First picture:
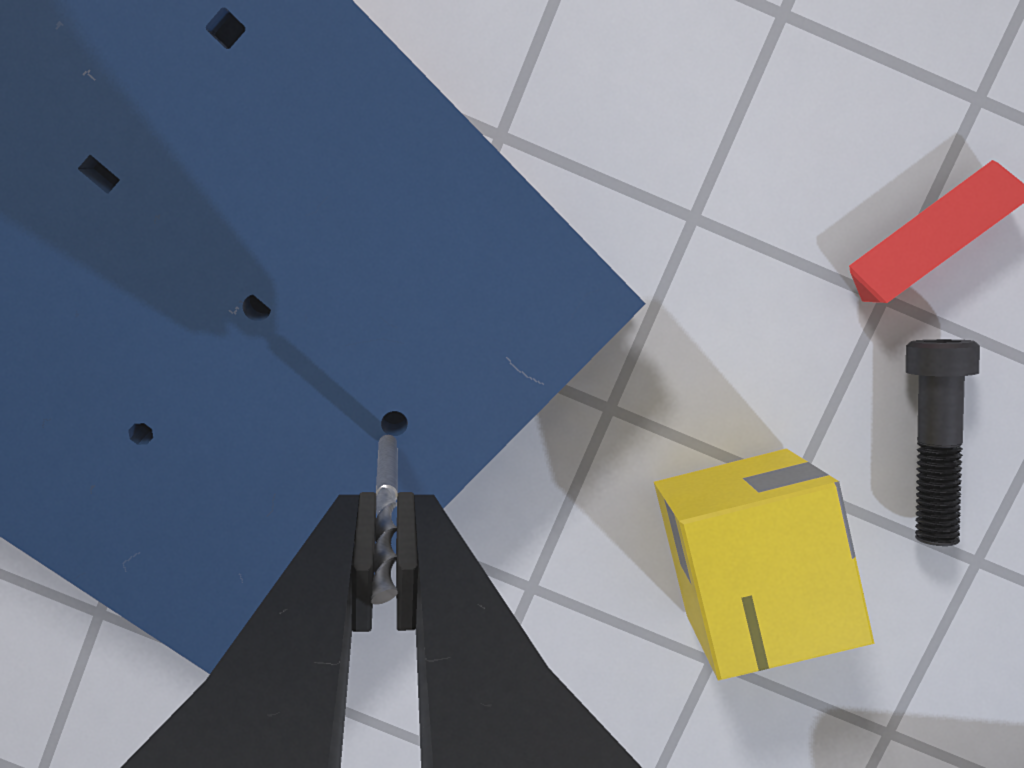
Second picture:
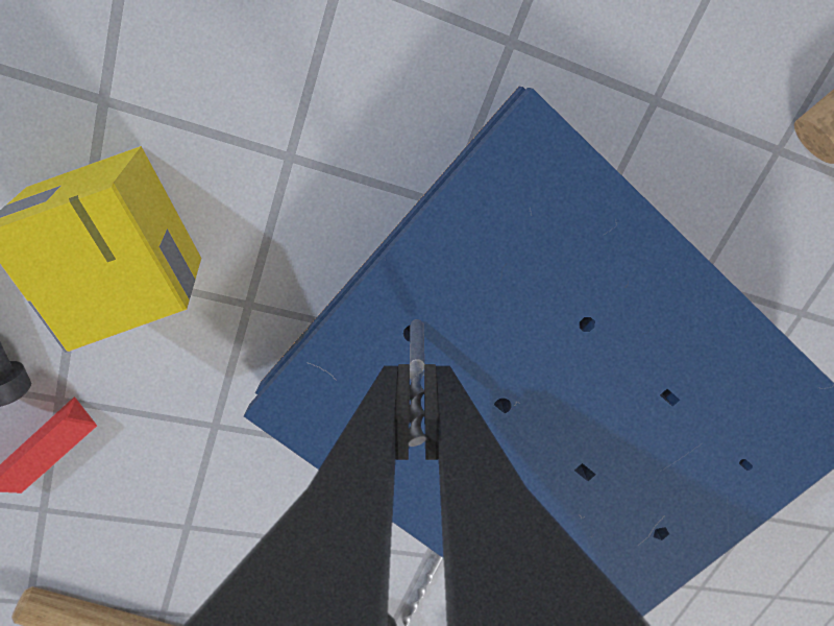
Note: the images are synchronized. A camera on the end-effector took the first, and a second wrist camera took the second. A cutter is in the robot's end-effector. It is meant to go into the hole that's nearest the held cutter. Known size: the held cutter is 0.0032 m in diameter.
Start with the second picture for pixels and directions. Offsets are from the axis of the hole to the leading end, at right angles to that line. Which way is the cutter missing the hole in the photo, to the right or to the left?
It's missing it to the right.

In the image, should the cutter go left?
Yes

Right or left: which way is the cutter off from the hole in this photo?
It's off to the right.

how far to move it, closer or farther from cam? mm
farther, 3 mm

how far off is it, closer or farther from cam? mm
closer, 3 mm
